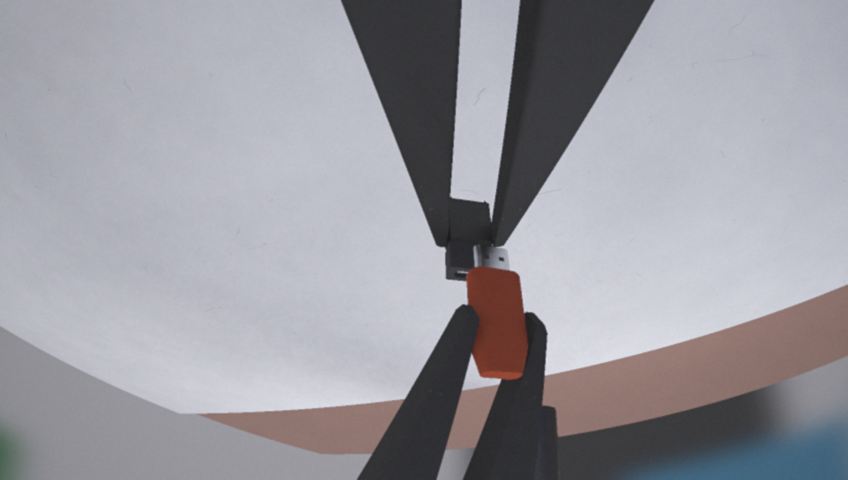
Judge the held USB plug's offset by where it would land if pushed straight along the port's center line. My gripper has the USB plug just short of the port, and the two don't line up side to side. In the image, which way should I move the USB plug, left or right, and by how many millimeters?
Left, 5 mm
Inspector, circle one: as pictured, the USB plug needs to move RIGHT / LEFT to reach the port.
Left
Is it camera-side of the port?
Yes.
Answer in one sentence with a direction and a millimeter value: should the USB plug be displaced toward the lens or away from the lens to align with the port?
It should be displaced 12 mm away from the lens.
